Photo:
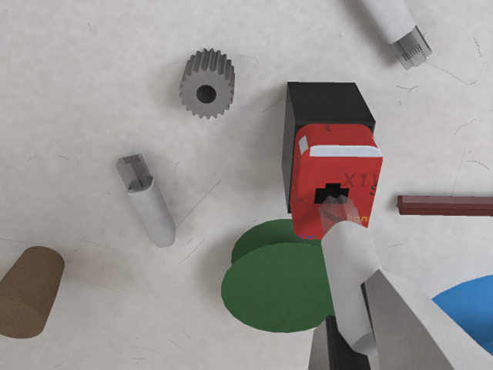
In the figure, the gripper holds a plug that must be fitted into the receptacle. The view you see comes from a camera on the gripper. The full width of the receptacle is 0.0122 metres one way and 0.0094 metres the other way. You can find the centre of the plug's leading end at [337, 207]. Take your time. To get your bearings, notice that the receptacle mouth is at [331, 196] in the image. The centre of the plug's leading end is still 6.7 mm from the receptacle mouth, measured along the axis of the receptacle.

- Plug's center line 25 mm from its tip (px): [351, 260]
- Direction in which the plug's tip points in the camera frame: [-0.01, -0.61, 0.79]
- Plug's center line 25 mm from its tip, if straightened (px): [351, 257]
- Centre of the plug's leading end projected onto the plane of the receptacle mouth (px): [334, 195]
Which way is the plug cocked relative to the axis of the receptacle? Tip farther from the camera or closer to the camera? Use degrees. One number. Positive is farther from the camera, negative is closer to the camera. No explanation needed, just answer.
-3
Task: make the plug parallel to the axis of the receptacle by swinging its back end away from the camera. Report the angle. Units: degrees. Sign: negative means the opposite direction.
-3
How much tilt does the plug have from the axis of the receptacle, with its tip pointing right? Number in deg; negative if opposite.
1
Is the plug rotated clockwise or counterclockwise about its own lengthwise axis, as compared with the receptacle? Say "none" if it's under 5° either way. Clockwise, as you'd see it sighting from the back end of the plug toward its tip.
Clockwise
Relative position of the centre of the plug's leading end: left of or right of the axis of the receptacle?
Right
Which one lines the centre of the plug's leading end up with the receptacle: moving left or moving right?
Left
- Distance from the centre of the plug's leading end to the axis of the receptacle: 1.0 mm
